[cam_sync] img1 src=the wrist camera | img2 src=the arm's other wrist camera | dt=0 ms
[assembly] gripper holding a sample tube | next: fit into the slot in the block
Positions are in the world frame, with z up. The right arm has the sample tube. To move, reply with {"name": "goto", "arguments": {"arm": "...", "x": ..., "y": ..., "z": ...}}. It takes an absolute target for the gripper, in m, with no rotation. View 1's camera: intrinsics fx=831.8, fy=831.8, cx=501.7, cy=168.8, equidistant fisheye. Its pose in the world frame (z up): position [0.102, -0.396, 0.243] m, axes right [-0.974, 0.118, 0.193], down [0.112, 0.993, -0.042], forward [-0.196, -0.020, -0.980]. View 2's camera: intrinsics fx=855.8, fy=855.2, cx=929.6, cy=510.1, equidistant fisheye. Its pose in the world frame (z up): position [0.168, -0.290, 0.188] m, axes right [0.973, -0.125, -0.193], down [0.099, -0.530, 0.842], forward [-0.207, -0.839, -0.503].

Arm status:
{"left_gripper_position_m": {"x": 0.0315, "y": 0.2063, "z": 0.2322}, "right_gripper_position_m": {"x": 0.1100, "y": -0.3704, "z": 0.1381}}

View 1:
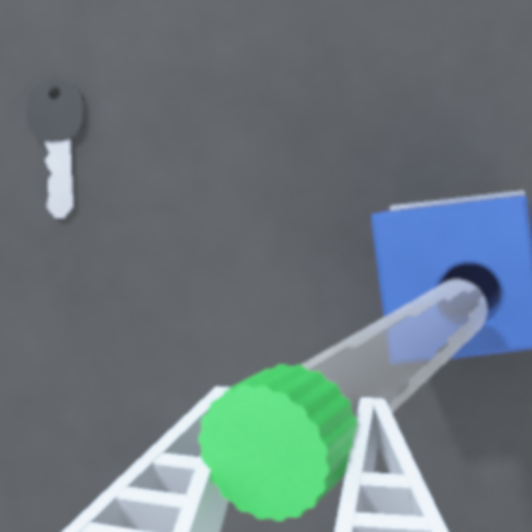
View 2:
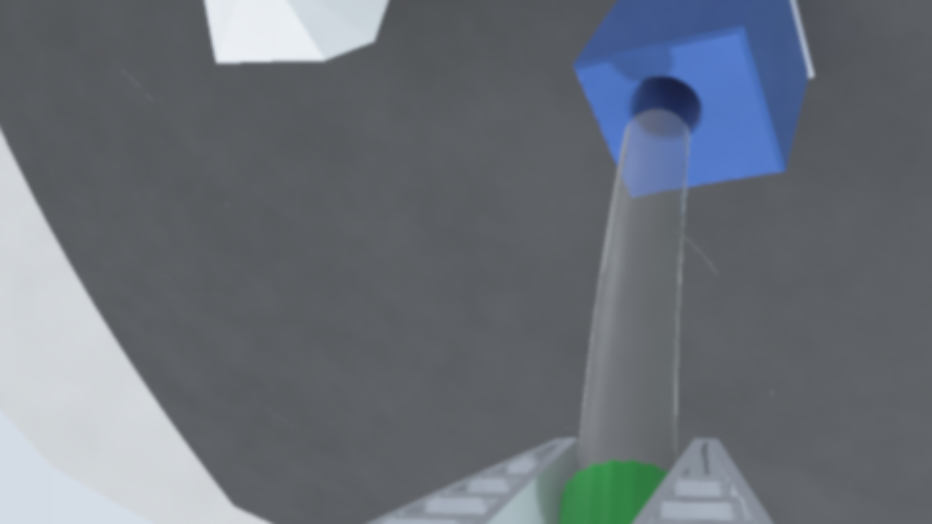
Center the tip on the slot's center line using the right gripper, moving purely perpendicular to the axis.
{"name": "goto", "arguments": {"arm": "right", "x": 0.1080, "y": -0.3714, "z": 0.1385}}
